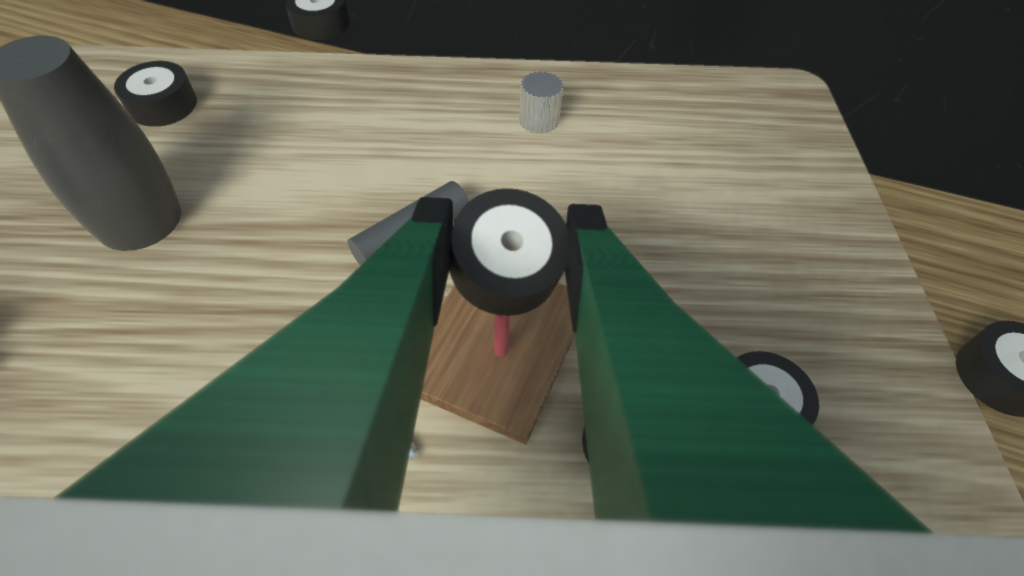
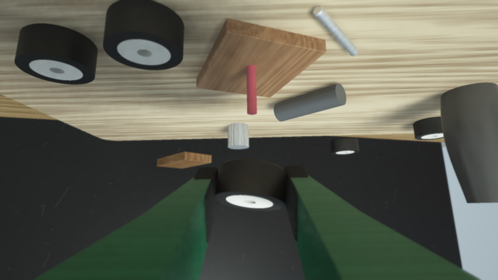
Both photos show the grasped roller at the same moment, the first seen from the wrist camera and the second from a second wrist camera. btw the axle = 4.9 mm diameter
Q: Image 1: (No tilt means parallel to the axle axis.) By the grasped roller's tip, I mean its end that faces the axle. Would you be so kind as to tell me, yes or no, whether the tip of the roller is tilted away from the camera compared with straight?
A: Yes
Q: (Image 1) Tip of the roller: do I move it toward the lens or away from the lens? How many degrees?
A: Toward the lens, 13°
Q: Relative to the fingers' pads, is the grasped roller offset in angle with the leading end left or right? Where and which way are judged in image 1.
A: left
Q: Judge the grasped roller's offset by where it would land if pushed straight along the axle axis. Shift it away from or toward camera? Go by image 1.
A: Away
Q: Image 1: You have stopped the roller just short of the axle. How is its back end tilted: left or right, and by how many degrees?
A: Right, 7°
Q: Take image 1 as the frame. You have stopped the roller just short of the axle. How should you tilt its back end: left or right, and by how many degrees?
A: Left, 7°
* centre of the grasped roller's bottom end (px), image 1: (504, 264)
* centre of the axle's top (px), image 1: (502, 311)
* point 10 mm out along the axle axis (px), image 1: (503, 293)
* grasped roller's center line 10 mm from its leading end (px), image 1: (509, 248)
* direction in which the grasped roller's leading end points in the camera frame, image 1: [-0.15, 0.39, 0.91]
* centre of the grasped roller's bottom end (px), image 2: (253, 170)
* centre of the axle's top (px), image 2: (252, 113)
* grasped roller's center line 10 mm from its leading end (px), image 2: (250, 192)
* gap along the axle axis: 29 mm
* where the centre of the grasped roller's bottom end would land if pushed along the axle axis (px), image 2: (251, 111)
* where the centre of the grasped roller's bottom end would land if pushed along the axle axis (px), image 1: (502, 320)
